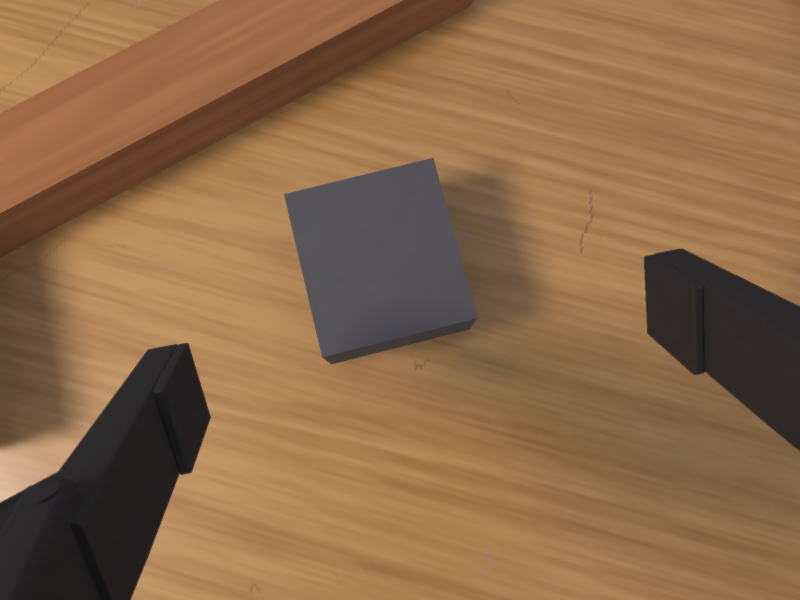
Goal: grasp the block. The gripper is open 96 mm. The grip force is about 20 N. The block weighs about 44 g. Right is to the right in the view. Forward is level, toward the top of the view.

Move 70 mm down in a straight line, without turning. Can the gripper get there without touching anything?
No.
